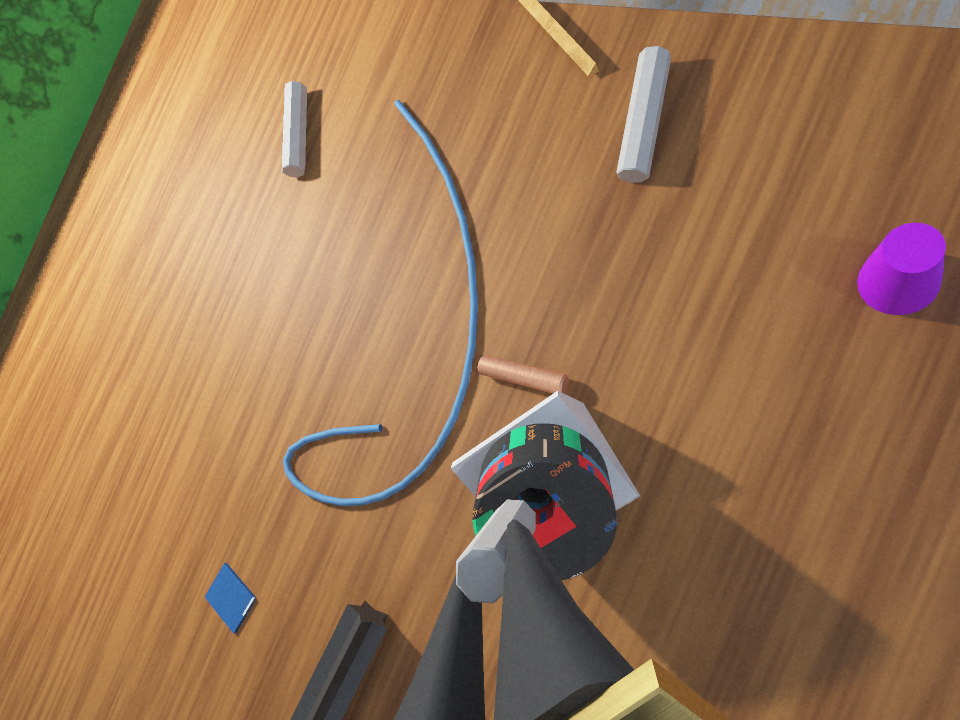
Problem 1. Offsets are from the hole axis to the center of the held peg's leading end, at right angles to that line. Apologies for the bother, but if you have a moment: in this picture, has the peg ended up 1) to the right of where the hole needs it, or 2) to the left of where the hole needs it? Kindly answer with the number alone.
2

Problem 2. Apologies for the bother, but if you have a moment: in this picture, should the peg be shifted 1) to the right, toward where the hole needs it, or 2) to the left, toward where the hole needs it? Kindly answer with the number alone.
1

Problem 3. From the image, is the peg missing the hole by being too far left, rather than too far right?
Yes

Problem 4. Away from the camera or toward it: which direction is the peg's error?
Toward the camera.

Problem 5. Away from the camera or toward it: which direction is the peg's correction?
Away from the camera.

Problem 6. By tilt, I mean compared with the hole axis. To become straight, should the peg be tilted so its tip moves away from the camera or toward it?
It should be tilted so its tip moves toward the camera.

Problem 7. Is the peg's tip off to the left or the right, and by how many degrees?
The right, 6.3°
